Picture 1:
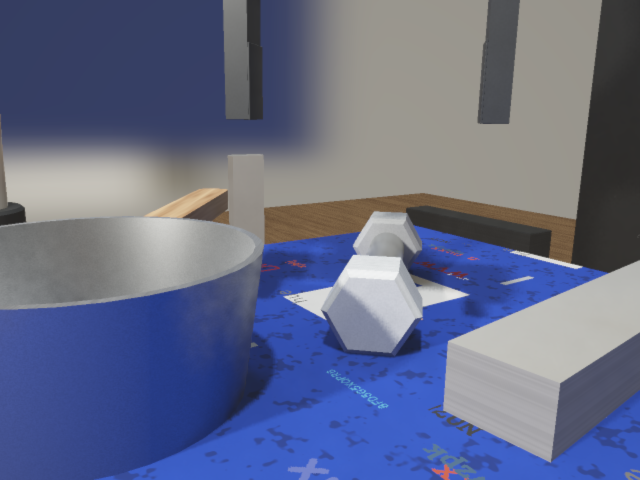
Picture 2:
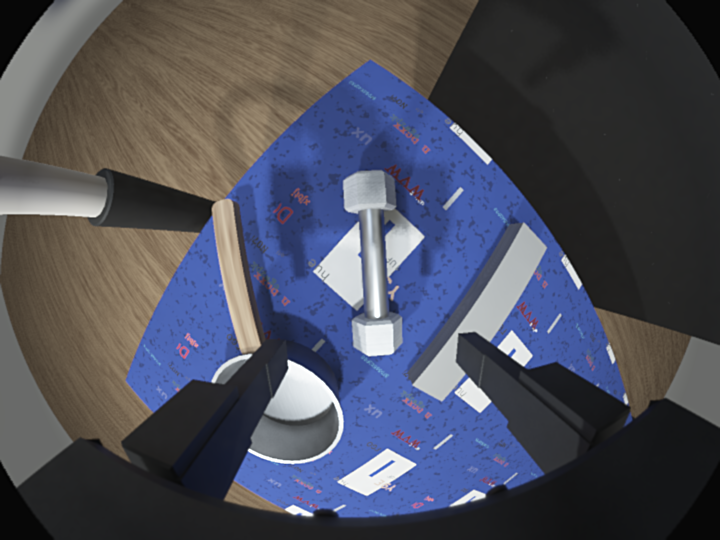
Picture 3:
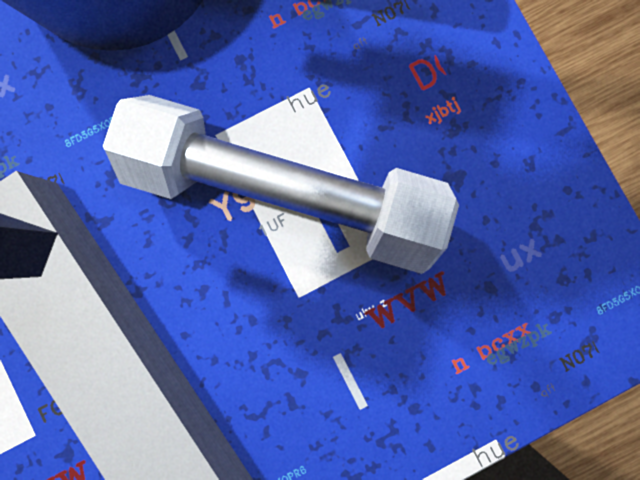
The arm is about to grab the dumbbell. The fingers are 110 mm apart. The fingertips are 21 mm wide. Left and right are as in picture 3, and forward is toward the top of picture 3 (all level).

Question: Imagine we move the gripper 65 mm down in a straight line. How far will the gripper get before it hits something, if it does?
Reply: All the way
